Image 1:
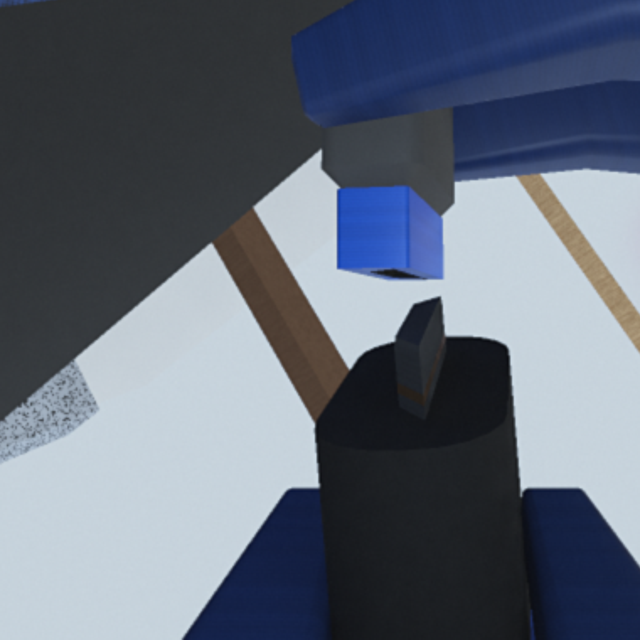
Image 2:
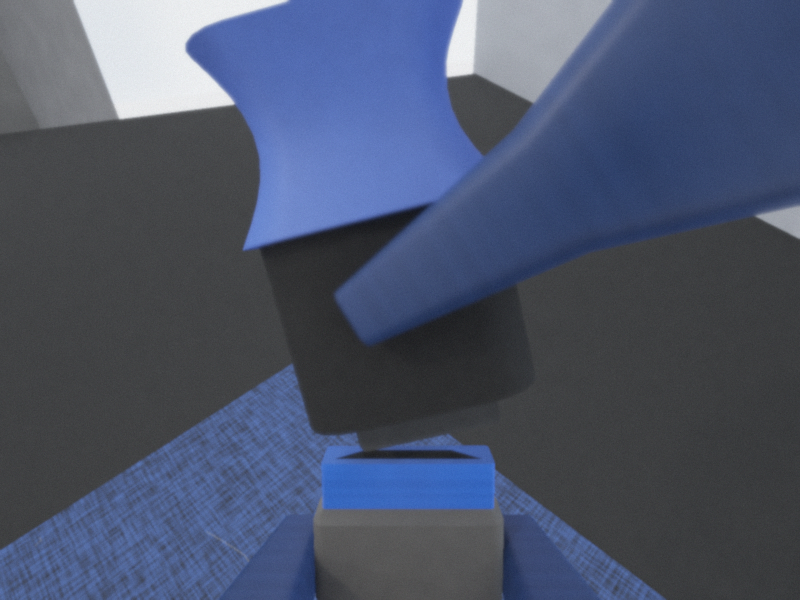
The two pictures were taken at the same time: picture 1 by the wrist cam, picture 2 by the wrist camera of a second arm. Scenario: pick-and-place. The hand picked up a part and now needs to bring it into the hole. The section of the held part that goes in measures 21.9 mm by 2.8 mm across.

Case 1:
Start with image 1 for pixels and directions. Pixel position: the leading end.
x=417, y=318

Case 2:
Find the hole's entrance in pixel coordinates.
x=397, y=275

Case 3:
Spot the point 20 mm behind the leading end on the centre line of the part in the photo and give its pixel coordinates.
x=434, y=516

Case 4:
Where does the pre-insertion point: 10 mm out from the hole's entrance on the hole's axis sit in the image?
x=398, y=372

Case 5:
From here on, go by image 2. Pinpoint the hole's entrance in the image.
x=407, y=454

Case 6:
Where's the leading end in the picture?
x=430, y=434

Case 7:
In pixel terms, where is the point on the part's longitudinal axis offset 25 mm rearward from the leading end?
x=392, y=278

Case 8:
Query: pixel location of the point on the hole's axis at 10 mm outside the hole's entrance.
x=407, y=394

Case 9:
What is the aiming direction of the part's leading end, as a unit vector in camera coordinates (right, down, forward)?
[0.24, 0.96, 0.14]

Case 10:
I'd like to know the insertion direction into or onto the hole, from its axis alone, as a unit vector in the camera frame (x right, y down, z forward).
[0.01, 0.99, 0.11]

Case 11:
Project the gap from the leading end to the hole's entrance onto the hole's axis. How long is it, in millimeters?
4.5 mm

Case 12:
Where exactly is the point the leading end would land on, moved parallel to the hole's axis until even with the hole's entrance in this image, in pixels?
x=431, y=461

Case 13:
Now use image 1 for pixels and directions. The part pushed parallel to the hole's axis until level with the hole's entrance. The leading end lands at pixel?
x=417, y=272

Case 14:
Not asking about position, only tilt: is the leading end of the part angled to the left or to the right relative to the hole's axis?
Left

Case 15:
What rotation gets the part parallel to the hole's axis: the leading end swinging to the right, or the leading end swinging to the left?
Right

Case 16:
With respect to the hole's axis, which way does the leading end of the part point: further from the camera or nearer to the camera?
Nearer

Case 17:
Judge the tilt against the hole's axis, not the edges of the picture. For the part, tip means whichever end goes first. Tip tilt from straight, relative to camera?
13° toward the camera.

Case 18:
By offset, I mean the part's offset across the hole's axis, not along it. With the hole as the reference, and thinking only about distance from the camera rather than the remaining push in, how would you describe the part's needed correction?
Further from the camera

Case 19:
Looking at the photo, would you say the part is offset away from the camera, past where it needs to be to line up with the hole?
No

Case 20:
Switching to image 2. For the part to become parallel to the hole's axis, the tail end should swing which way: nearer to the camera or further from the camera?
Further

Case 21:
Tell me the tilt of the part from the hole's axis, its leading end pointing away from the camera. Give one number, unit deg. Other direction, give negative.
+3
